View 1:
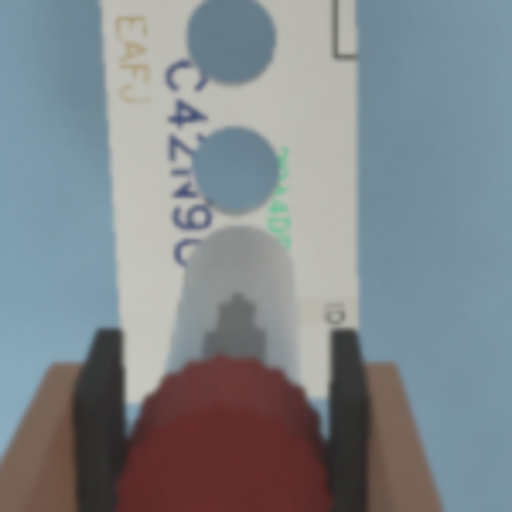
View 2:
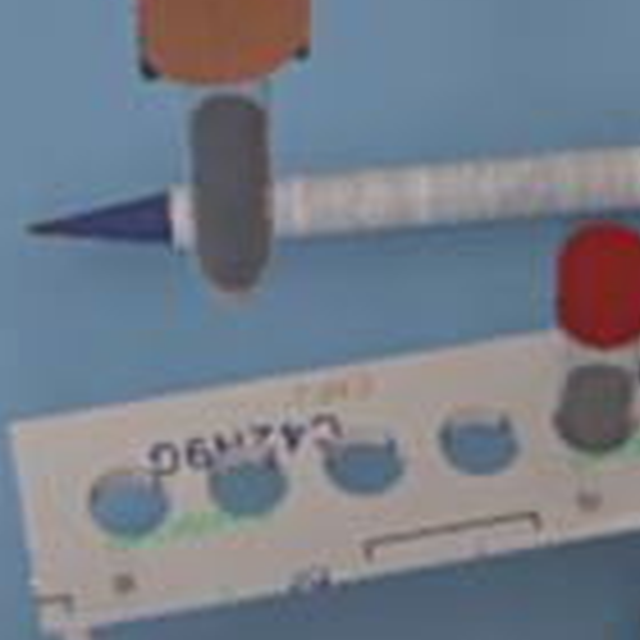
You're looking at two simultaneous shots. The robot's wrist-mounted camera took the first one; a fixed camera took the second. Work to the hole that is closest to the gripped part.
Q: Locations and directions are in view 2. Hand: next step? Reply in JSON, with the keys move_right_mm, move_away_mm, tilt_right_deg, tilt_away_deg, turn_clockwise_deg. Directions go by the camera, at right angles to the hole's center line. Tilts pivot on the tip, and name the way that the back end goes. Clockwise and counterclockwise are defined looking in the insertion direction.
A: {"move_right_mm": 0.4, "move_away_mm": 1.9, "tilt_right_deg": 0, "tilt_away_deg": 0, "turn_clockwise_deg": 0}
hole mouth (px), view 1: [235, 171]
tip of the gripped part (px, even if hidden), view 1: [241, 257]
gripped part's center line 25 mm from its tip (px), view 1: [237, 311]
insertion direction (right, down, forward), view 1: [0.00, -0.35, 0.94]
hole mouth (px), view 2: [247, 481]
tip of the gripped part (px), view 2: [235, 300]
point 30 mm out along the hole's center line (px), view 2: [242, 377]
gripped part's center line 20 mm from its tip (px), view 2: [232, 222]
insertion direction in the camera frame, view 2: [-0.01, 0.64, 0.77]
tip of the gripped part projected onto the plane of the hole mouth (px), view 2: [245, 491]
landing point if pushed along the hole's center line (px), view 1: [247, 175]
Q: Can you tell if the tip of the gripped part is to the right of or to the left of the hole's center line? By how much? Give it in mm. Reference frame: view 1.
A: right, 1.9 mm
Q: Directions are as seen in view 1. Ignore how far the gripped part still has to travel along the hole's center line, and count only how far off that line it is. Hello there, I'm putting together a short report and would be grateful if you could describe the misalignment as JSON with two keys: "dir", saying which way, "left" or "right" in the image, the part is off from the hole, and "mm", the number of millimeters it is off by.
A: {"dir": "right", "mm": 1.9}
